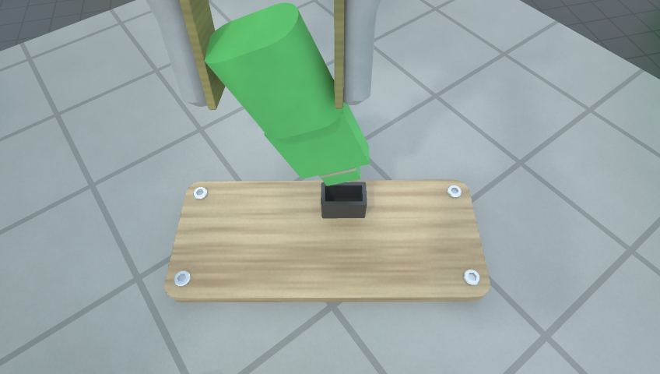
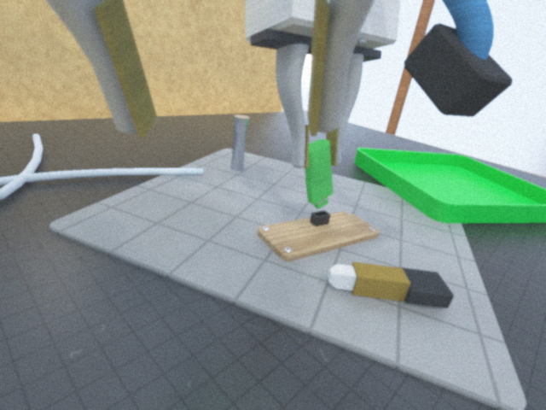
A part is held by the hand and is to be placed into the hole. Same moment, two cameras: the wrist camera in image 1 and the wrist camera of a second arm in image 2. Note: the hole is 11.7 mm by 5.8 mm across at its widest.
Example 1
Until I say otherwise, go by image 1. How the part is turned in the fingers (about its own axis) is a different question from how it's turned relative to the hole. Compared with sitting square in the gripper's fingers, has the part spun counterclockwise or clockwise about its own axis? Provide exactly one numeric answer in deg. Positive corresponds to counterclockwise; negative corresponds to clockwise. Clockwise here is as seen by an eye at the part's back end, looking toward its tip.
+0.3
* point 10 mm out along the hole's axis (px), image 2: (323, 202)

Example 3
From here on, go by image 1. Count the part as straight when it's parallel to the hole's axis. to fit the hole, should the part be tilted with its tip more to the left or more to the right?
left

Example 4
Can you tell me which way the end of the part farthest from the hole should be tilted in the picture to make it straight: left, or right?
Right
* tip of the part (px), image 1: (343, 176)

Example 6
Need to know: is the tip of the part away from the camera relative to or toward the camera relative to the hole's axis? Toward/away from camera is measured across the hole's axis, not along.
away

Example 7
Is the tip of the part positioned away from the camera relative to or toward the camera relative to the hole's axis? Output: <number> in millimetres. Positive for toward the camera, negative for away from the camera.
-2.0
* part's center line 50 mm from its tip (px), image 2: (316, 149)
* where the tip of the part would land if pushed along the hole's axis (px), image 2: (319, 212)
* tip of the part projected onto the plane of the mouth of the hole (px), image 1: (343, 187)

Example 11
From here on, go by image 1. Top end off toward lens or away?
toward
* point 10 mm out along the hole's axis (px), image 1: (344, 175)
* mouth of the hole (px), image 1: (343, 193)

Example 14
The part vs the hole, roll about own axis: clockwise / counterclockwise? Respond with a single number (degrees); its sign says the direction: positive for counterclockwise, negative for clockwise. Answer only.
0.0

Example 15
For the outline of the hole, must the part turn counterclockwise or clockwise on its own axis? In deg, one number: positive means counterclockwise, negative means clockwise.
0.0
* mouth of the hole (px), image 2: (321, 213)
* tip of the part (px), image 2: (321, 205)
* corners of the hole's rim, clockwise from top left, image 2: (313, 213), (324, 211), (329, 214), (317, 216)
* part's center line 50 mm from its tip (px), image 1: (257, 47)
